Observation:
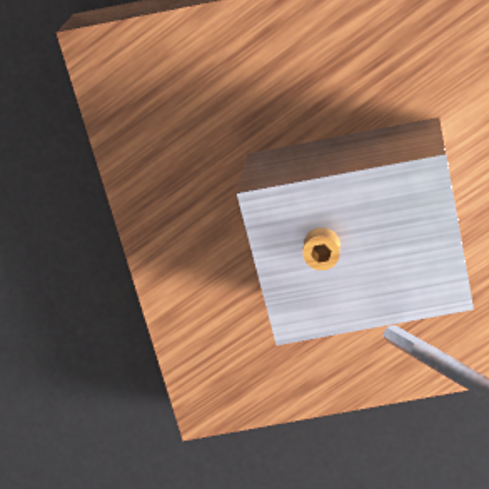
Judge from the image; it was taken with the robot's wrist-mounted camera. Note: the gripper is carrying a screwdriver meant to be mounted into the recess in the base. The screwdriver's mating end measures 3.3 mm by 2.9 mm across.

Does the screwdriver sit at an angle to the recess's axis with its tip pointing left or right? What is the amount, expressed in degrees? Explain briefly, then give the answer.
Tip at [390, 333]
20 mm back along its center line: [451, 368]
If it were straight, that would be at [392, 384]
The difference has a component of 58.9 px right
At about 6.1 px/mm, that's 58.9 / 6.1 = 9.7 mm
Its rear end leans asin(9.7 / 20) = 29° that way, so its tip points left
Final answer: 29° left
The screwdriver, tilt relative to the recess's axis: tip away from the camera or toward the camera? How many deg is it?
6° away
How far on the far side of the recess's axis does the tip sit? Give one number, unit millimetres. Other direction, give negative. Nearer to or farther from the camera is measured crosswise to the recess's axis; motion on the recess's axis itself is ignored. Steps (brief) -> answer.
Tip at [390, 333], recess at [321, 253]
Gap along the axis ≈ 2.3 mm
Pushed straight in, it lands at [390, 327]
Its miss has a component of 72.8 px away from the camera
Scale that way ≈ 5.28 px/mm
Offset = 72.8 / 5.28 = 13.8 mm
Final answer: 13.8
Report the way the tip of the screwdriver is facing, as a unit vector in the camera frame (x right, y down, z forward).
[-0.52, -0.34, 0.78]
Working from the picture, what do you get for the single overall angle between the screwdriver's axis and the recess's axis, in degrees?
30
